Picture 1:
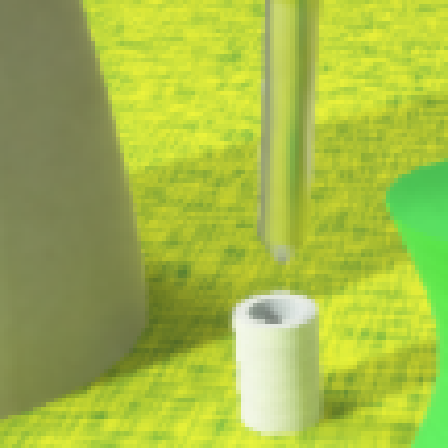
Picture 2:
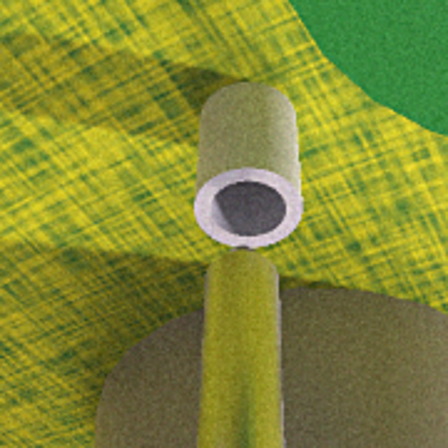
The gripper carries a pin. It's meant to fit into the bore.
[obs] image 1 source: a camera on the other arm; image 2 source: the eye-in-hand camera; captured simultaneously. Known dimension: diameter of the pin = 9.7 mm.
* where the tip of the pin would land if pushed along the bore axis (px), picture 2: [242, 202]
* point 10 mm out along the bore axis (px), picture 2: [248, 257]
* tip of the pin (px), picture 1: [282, 260]
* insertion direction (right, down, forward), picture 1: [0.04, 0.91, 0.40]
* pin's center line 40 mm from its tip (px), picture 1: [290, 57]
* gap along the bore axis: 10 mm

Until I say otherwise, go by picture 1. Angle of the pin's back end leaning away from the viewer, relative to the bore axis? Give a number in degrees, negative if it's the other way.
-4

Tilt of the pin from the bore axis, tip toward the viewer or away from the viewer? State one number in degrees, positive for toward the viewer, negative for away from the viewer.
-4
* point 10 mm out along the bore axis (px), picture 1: [273, 262]
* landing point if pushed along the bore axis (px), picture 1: [284, 310]
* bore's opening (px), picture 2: [248, 209]

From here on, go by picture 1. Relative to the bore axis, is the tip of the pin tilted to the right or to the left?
left

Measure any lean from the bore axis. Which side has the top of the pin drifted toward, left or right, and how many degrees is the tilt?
Right, 5°

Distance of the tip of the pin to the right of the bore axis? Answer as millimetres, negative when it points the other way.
2
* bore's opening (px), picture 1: [276, 310]
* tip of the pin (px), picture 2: [242, 251]
